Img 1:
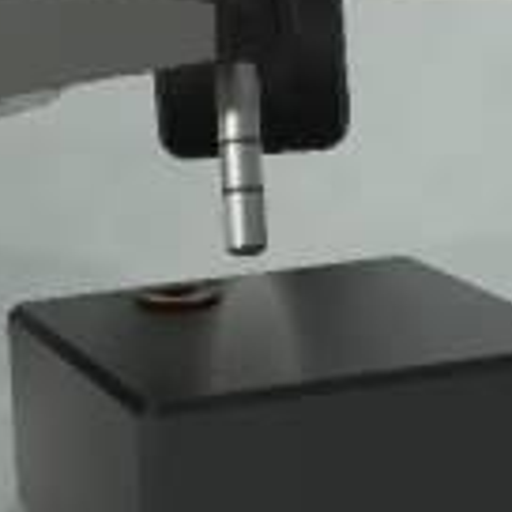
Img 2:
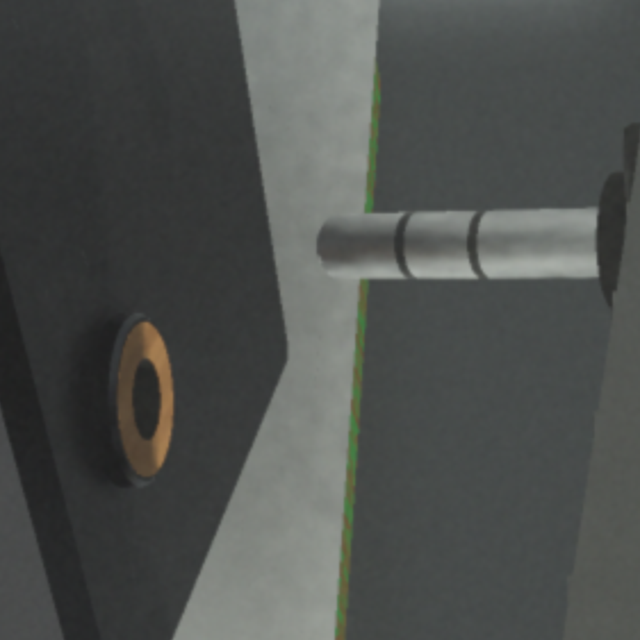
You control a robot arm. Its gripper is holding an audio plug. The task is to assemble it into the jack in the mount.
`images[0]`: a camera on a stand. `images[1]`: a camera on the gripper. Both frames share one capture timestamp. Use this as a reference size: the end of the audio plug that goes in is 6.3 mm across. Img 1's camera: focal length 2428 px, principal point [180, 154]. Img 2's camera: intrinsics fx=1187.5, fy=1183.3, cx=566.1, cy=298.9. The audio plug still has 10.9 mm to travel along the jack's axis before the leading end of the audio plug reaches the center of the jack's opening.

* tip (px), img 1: [247, 254]
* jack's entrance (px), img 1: [177, 292]
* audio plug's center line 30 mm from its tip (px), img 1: [235, 61]
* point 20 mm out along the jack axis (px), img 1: [172, 170]
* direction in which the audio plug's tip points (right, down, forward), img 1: [0.06, 0.98, -0.17]
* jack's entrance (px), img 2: [146, 399]
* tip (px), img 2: [328, 246]
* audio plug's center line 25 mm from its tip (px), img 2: [566, 243]
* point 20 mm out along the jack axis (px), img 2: [395, 387]
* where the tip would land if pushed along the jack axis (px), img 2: [217, 251]
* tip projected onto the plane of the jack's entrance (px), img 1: [249, 324]

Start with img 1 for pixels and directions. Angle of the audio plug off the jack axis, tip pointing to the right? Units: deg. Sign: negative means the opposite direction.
1

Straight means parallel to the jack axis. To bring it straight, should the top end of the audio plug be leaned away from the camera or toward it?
Lean it 20 degrees toward the camera.

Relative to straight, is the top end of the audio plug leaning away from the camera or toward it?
It leans 20 degrees away from the camera.

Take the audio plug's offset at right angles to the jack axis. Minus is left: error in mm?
11 mm

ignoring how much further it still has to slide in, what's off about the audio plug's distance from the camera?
it's too close

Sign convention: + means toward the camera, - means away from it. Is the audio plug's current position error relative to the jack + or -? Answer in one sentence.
The error is +.

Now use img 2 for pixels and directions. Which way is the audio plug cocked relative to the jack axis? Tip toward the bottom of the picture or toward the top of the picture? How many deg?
up, 3 deg
